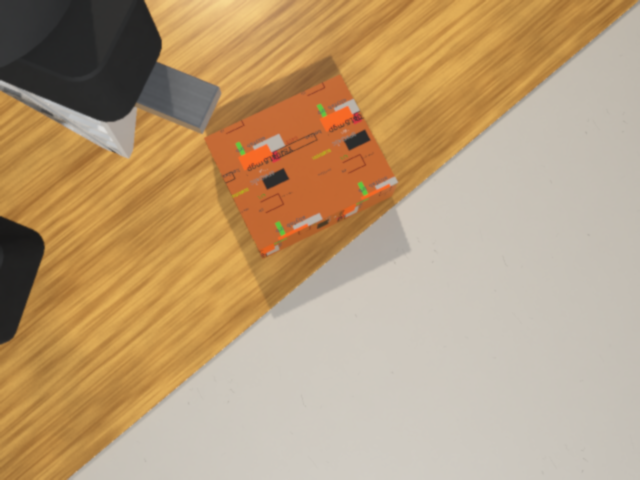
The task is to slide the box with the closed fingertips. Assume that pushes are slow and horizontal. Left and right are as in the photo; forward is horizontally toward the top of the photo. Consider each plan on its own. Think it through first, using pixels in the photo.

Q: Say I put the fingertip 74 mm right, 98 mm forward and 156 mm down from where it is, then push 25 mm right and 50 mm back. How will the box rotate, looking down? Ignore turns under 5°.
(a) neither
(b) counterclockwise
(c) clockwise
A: Center of mass: [300, 168]
Path: [299, 80] to [337, 152]
Looking along the push, its line passes 26 mm left of the center of mass.
Pushing on the left turns it clockwise.
Answer: c

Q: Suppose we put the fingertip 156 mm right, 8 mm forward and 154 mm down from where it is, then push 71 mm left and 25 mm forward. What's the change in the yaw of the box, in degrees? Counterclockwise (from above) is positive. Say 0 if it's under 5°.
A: Center of mass: [300, 168]
Path: [427, 212] to [315, 174]
The line of the push goes through the center of mass.
The fingertip meets that side 44° from head-on, so it slides along it, and the force ends up right of the center of mass.
That turns it counterclockwise.
Answer: 17

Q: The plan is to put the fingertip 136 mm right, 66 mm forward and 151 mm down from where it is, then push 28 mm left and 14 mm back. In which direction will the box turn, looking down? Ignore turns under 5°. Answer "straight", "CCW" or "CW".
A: Center of mass: [300, 168]
Path: [394, 123] to [351, 144]
The line of the push goes through the center of mass.
That leaves almost no lever to turn it.
Answer: straight
